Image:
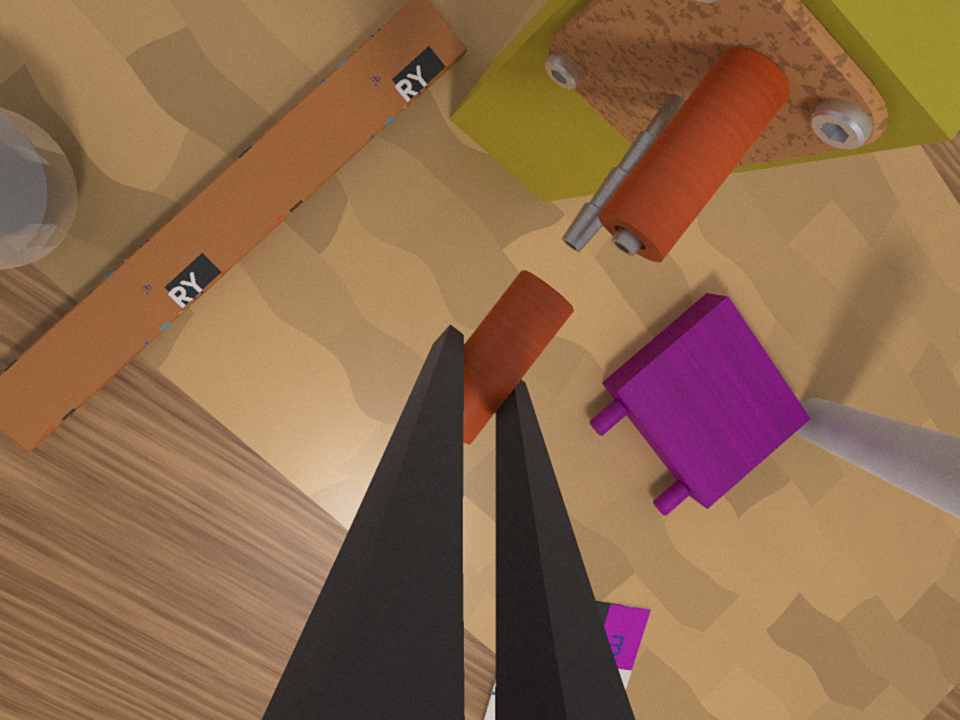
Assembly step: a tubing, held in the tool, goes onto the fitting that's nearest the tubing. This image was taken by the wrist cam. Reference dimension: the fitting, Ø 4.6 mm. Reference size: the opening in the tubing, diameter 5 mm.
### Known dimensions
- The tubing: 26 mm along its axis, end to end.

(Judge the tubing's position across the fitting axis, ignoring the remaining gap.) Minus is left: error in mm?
1.5 mm

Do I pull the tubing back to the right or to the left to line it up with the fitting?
left

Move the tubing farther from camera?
Yes

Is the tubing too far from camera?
No
